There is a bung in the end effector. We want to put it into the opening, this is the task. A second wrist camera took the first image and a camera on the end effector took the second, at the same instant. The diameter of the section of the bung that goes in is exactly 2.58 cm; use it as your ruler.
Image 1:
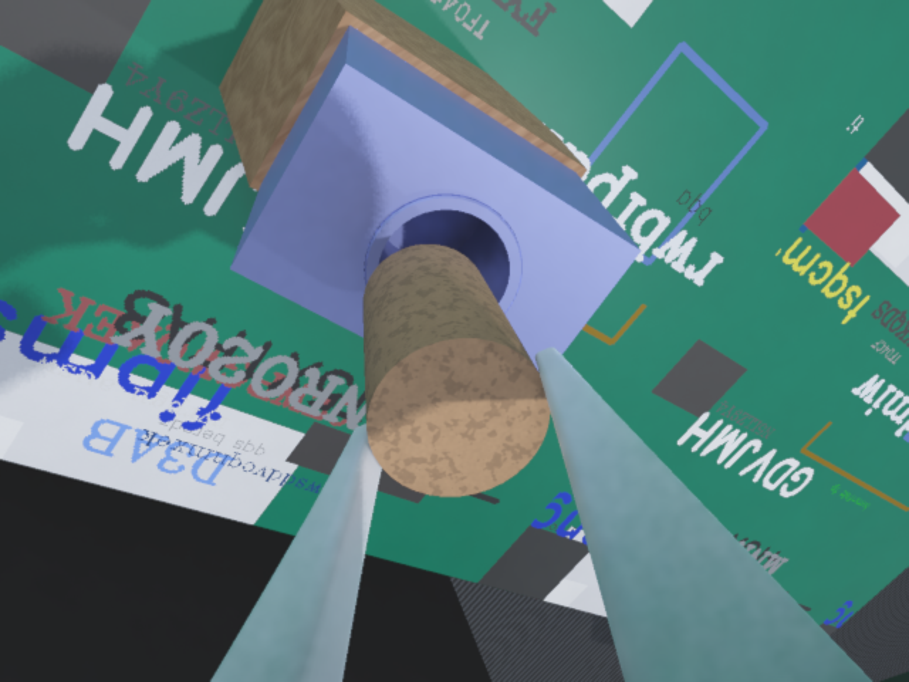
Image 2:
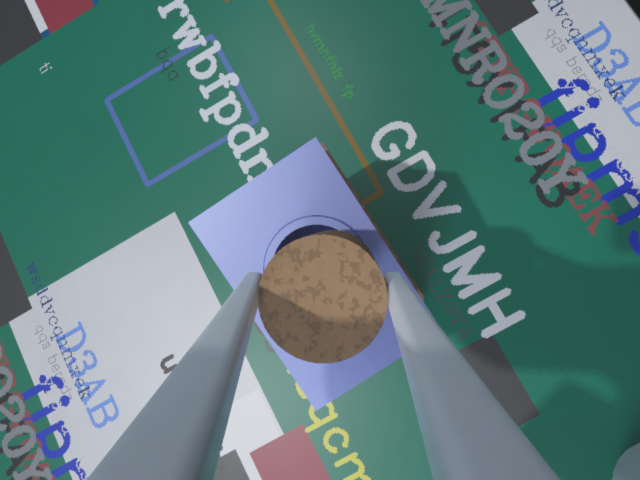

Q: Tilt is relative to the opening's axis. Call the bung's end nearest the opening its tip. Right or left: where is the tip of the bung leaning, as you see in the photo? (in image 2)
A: right
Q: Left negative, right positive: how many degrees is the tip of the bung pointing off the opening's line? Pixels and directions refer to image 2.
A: 2.8°
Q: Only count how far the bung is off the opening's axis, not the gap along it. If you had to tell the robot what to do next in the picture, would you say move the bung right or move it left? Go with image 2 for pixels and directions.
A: I'd say move it left.
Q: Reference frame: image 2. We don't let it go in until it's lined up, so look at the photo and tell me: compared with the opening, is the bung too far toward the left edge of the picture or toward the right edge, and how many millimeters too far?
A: Toward the right edge, 5.0 mm
